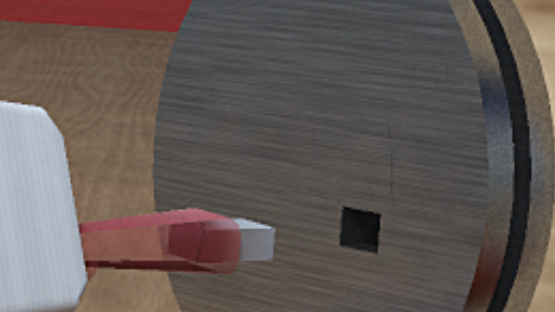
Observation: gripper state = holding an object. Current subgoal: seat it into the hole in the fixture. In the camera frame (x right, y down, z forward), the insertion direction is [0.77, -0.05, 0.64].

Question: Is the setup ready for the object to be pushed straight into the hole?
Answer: Not yet. Roll the object 3 degrees counterclockwise, as seen from its tail end. Shift the object 0.6 mm up in the image and 4.1 mm farther from the camera. Then push it straight in.

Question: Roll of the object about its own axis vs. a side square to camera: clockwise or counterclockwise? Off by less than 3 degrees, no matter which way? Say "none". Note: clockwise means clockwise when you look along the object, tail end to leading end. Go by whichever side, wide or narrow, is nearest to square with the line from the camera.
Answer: clockwise

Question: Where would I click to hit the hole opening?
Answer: (359, 229)

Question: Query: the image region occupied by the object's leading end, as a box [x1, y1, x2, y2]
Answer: [240, 218, 276, 259]

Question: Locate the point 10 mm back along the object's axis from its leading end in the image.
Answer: (172, 242)

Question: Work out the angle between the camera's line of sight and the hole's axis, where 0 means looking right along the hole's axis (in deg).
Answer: 49

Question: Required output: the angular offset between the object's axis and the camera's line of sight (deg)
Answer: 50

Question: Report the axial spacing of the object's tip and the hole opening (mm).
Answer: 16.2

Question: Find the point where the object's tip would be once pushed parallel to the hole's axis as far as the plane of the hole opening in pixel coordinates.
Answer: (387, 235)
